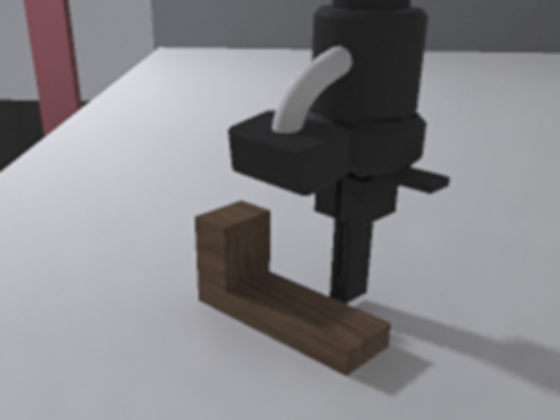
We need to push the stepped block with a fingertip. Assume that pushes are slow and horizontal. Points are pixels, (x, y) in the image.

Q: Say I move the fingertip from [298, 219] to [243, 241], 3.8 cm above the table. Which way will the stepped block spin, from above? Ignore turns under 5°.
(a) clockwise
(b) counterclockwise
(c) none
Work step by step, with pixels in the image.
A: In the image, it goes mostly left.
The center of mass is at [267, 286]. Projected to the push's height, it's at [268, 259].
The push's line passes above the center of mass.
Pushing left, above the center of mass, turns it counterclockwise.
Answer: b
